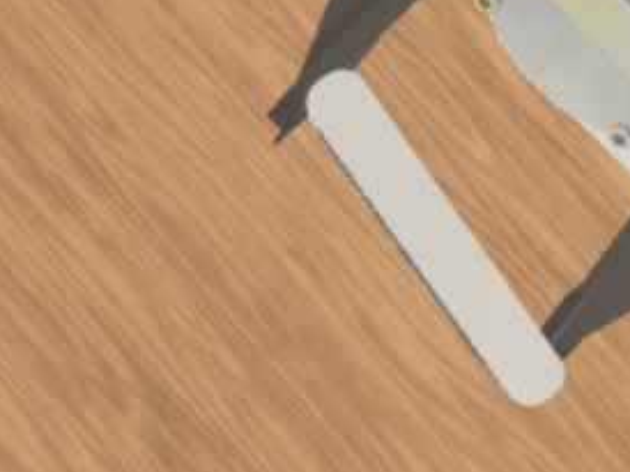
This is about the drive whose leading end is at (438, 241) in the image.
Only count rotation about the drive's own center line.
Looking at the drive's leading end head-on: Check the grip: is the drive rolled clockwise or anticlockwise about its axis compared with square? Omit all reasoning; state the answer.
clockwise
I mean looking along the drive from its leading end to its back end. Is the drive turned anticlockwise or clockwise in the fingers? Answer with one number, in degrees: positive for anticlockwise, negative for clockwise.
-11
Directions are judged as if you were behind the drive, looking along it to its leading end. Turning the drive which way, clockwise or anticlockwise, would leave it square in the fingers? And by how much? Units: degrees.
11° clockwise
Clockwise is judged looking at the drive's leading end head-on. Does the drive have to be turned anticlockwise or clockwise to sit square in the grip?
anticlockwise
